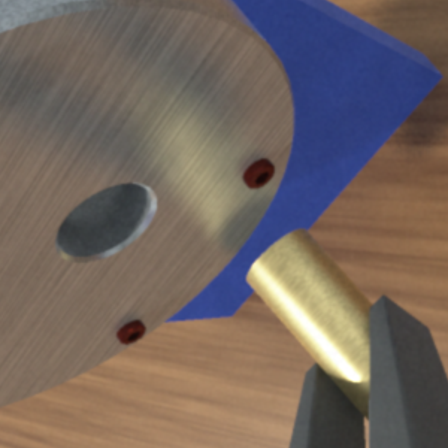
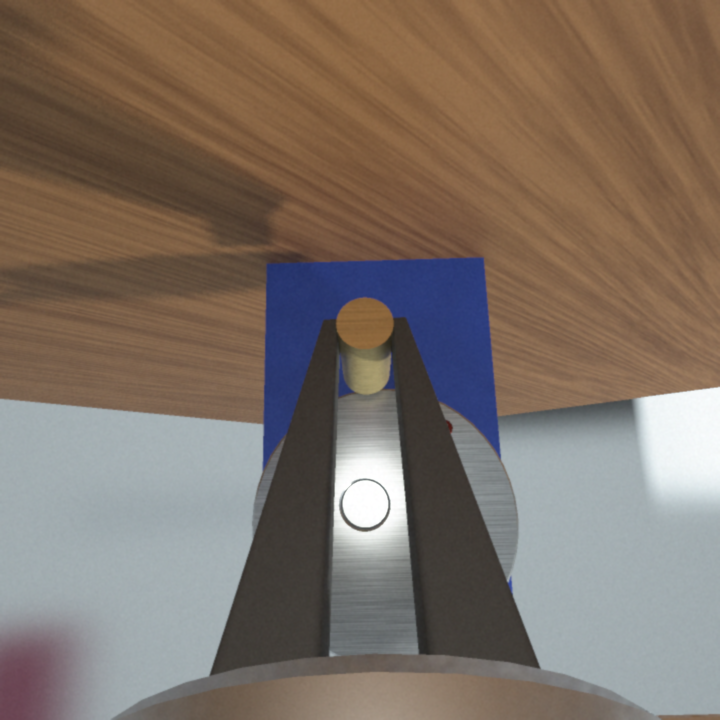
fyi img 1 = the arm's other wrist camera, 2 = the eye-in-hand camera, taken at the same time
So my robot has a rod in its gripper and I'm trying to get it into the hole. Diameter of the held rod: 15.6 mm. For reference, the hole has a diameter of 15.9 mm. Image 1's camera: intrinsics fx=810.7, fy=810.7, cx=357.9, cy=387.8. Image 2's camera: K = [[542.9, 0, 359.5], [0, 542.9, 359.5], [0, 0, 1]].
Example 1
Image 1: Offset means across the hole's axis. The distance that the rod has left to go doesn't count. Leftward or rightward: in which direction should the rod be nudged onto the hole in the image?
Leftward

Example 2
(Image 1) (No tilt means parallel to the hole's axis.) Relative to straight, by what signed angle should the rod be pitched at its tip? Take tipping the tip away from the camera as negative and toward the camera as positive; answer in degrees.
-6.9°

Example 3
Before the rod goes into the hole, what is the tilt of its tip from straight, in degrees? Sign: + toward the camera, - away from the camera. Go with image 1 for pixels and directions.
+6.9°

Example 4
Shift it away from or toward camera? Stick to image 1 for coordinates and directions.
Toward

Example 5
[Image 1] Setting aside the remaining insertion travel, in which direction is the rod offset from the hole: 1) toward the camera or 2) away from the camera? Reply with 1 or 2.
2

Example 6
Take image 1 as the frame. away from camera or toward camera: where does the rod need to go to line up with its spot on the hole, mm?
toward camera, 38 mm

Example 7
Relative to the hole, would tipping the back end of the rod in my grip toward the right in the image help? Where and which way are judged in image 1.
No
